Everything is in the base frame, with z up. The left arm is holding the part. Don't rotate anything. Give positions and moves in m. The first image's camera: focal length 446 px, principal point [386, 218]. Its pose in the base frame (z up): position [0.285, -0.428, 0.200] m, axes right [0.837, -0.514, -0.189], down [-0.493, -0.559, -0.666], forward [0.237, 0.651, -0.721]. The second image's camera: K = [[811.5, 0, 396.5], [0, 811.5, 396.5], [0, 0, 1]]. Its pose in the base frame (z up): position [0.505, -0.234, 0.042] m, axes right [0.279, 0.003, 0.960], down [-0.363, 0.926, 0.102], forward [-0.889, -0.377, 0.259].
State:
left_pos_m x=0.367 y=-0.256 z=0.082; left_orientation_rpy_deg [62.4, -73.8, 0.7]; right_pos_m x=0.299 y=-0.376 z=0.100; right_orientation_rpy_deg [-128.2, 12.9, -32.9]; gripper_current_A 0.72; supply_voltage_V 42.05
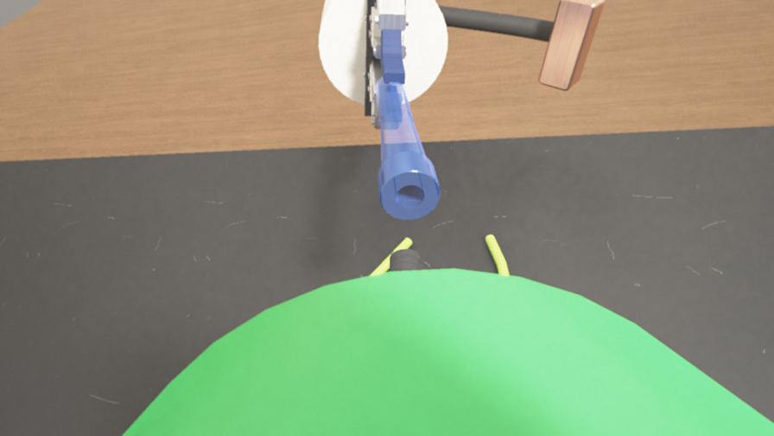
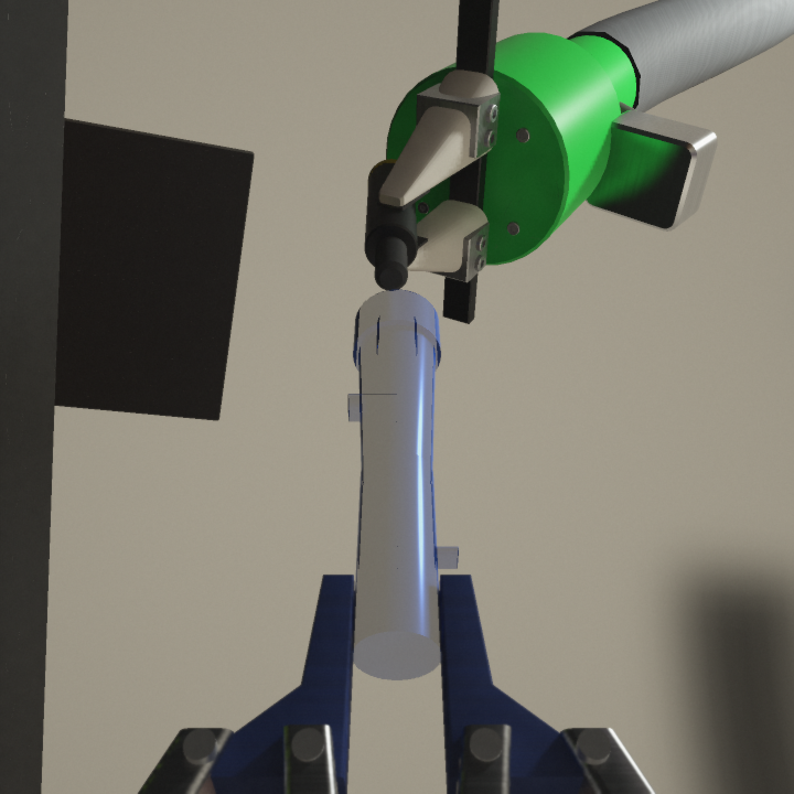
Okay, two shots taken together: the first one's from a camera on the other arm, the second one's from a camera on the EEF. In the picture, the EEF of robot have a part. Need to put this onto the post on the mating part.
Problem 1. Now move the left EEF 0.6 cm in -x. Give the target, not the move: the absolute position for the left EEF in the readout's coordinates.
x=0.361 y=-0.256 z=0.082
